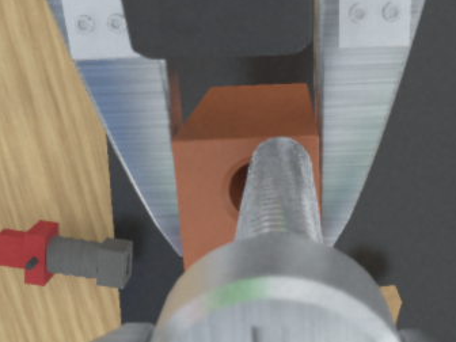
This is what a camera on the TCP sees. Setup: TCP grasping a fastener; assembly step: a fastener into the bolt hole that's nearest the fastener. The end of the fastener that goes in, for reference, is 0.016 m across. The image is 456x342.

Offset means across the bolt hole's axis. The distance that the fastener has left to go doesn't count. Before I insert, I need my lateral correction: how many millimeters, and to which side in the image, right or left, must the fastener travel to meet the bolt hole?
4.8 mm, left

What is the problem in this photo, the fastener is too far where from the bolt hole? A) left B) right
B

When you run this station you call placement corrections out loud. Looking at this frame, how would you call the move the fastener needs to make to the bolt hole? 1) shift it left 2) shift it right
1

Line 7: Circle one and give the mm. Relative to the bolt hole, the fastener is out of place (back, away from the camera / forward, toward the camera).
Forward, toward the camera, 8.4 mm

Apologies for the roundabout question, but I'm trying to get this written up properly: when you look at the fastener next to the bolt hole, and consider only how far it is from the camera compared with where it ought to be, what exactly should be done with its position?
Move it farther from the camera

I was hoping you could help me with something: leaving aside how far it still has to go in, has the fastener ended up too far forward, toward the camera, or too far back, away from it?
forward
